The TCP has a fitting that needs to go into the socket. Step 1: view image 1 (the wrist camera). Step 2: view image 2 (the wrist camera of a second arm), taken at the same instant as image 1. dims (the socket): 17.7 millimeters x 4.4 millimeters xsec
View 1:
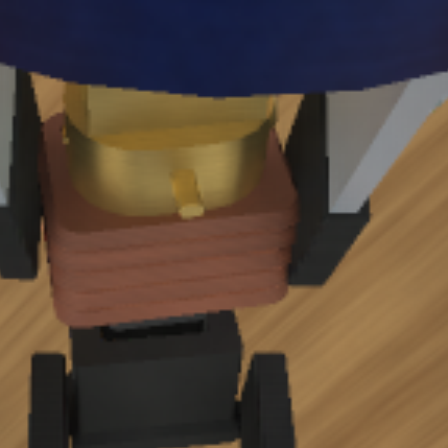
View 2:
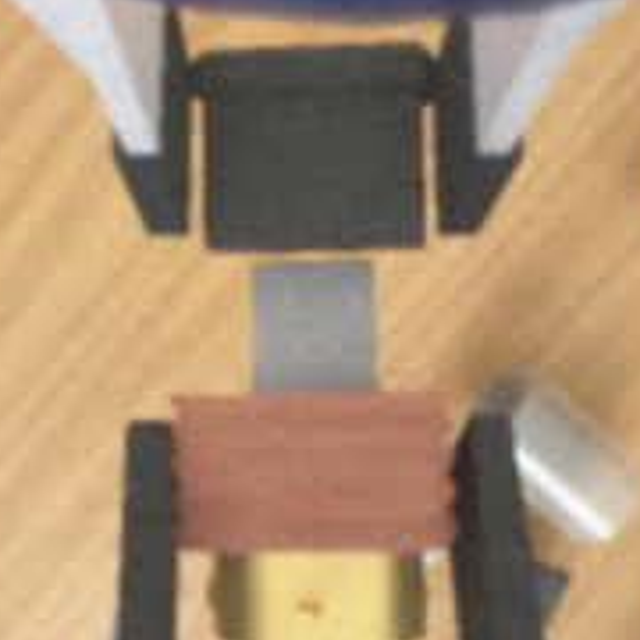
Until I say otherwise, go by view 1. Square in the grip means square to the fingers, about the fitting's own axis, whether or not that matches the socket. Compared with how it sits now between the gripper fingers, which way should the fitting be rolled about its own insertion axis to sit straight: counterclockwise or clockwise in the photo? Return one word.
clockwise
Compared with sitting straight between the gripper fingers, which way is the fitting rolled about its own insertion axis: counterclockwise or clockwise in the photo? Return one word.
counterclockwise
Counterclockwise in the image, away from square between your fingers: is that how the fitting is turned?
Yes
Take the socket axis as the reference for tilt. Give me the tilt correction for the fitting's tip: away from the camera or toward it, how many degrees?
Toward the camera, 4°
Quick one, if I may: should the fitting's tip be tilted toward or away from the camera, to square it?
Toward
